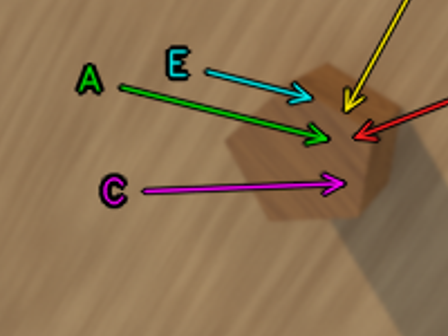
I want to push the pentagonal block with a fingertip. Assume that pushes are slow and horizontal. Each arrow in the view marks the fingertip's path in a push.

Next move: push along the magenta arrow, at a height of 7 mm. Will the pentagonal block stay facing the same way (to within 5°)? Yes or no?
No
